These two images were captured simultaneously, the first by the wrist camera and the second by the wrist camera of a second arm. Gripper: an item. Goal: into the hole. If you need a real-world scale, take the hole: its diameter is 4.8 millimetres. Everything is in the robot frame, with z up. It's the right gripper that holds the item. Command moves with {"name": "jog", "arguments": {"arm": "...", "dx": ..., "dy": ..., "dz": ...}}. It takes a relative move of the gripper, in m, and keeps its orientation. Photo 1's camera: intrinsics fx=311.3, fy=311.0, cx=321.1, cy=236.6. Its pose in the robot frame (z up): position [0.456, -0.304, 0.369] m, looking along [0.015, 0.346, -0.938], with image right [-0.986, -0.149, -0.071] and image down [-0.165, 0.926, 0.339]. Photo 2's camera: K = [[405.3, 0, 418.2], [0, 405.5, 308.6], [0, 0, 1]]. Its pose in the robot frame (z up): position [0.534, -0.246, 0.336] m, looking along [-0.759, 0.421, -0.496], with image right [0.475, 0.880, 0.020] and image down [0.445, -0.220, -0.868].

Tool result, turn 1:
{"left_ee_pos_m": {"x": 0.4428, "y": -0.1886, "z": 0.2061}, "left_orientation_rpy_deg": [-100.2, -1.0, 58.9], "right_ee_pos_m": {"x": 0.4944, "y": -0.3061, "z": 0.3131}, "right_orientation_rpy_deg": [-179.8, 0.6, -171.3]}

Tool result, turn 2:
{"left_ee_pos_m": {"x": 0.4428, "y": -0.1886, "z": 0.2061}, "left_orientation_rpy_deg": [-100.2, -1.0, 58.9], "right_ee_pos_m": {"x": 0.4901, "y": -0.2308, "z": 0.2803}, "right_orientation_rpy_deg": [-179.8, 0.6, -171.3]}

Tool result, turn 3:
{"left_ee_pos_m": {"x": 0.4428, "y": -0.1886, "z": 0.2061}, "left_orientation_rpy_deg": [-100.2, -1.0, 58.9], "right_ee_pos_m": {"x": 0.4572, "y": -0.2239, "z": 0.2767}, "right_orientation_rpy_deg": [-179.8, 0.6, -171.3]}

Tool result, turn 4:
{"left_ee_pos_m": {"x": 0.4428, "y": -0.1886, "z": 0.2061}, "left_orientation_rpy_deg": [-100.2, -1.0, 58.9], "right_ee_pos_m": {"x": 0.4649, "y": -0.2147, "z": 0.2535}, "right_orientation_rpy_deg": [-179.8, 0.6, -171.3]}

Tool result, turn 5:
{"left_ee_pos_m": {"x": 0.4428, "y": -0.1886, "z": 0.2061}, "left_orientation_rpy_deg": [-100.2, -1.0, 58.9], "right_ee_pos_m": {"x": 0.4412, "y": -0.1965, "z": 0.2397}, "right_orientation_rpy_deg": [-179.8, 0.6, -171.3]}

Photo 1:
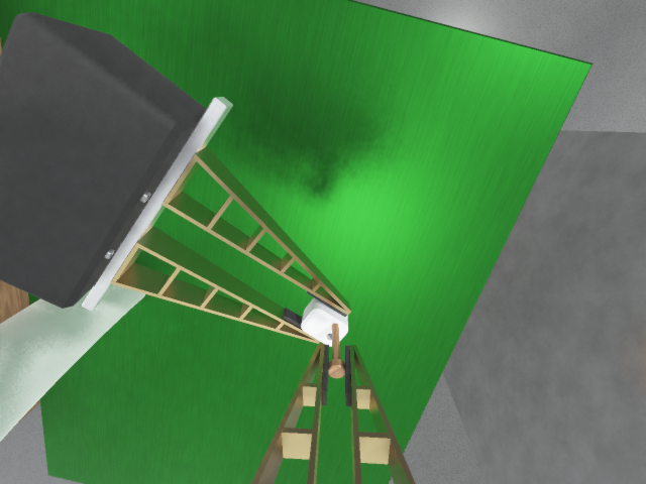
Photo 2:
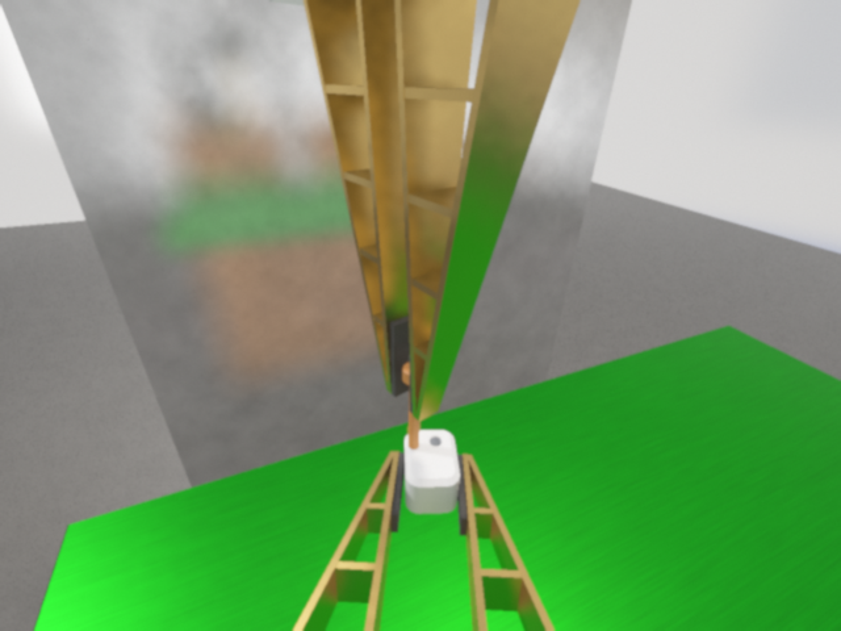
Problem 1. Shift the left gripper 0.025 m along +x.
{"name": "jog", "arguments": {"arm": "left", "dx": 0.0250, "dy": 0.0000, "dz": 0.0000}}
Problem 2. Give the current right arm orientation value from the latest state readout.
[-179.8, 0.6, -171.3]
